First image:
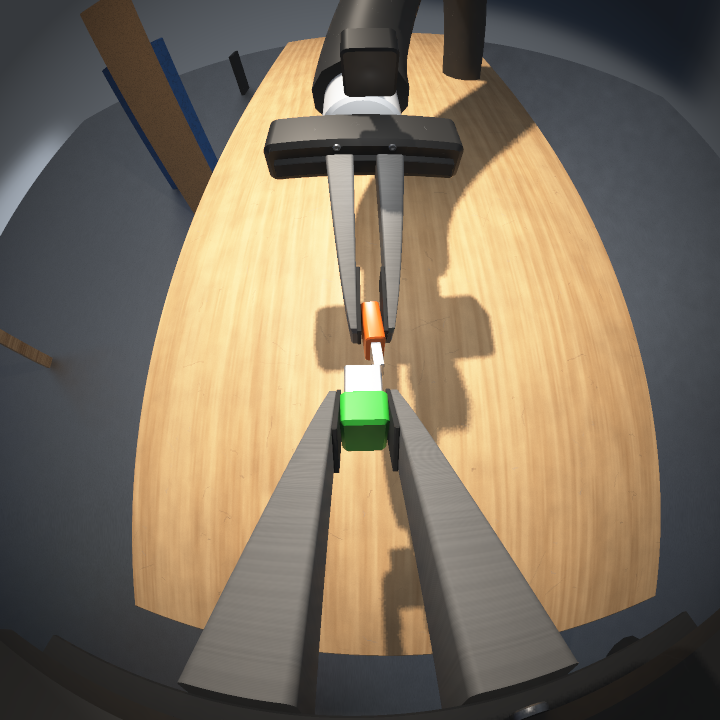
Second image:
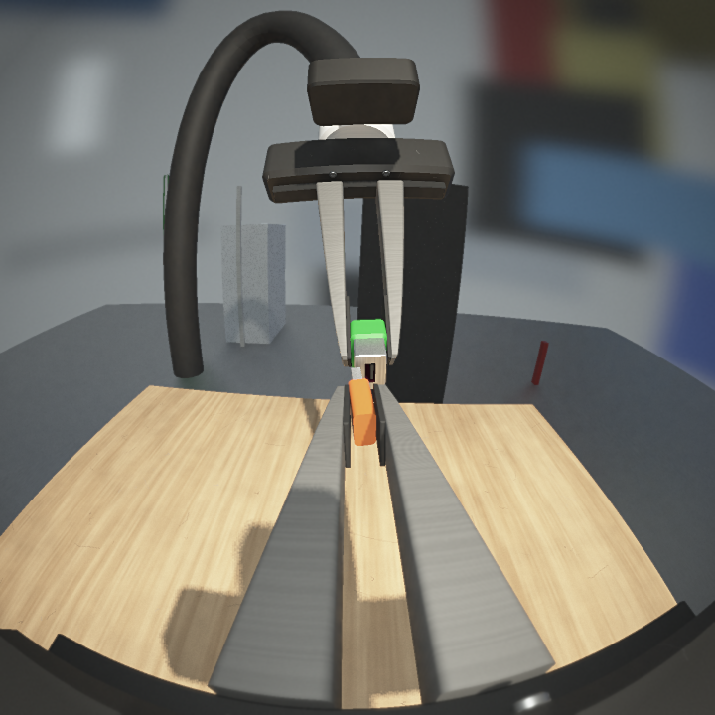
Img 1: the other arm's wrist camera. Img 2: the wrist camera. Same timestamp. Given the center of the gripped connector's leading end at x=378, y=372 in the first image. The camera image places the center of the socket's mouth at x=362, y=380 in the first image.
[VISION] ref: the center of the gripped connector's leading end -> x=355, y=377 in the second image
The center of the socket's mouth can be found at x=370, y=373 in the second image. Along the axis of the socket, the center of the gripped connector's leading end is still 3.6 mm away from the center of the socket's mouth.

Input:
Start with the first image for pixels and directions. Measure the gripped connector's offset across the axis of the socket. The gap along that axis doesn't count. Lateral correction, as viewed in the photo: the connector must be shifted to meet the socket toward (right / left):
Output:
Left
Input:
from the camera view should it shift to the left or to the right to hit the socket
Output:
to the left
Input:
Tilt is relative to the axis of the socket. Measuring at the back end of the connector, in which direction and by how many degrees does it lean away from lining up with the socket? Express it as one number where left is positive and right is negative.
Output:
+4°
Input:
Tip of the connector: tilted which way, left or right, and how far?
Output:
4° to the right
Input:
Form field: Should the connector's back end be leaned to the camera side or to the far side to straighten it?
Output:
The back end should be leaned 7° to the far side.
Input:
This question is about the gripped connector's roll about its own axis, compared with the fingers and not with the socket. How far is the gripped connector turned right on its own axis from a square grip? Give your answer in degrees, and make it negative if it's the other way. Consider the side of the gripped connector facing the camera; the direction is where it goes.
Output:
0
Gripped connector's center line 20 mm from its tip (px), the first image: x=372, y=335
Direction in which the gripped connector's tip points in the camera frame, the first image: [0.10, 0.83, -0.55]
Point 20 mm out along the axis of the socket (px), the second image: x=373, y=405
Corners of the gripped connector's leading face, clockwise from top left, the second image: x=350, y=367, x=360, y=367, x=360, y=387, x=351, y=388
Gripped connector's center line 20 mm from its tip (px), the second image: x=360, y=407
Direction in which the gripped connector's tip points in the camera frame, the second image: [-0.11, -0.56, 0.82]
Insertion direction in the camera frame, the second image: [-0.03, -0.65, 0.76]
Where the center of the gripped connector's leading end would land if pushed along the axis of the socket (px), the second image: x=355, y=372
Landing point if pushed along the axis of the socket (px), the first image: x=379, y=379
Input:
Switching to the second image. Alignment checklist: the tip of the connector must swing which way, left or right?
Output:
right
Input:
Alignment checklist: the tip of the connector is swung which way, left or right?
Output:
left
